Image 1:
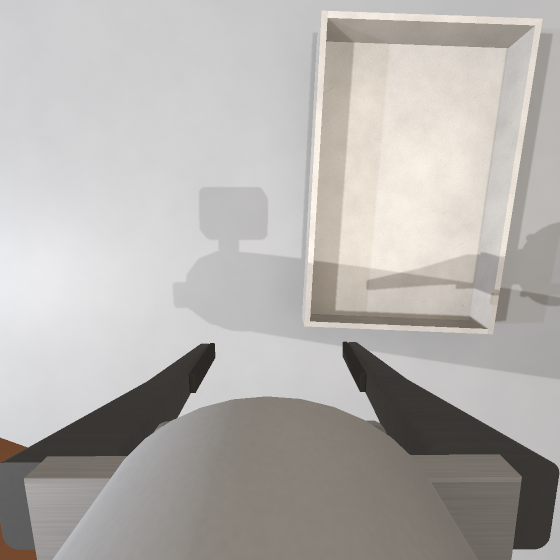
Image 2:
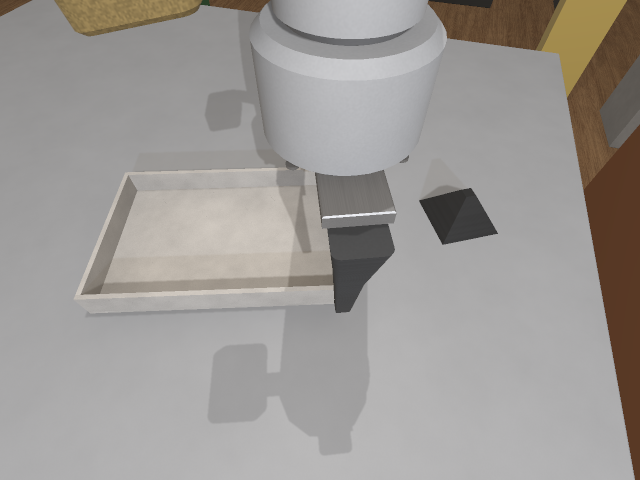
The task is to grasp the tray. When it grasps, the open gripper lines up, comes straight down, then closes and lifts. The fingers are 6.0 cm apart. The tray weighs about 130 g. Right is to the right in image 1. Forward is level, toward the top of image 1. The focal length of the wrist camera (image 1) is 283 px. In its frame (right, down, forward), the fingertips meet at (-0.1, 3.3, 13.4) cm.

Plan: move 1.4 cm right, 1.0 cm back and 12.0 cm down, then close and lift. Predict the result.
A finger hits the tray on the way in.

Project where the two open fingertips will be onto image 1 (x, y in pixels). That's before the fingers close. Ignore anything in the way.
(262, 308) and (329, 307)

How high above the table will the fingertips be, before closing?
-1.7 cm

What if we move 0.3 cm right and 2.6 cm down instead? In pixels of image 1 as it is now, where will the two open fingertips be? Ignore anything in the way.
(232, 332) and (338, 330)

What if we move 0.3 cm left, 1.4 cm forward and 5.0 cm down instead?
(228, 299) and (322, 298)

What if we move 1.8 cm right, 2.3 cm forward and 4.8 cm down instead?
(260, 285) and (356, 284)

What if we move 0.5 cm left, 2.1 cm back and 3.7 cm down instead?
(222, 358) and (319, 357)
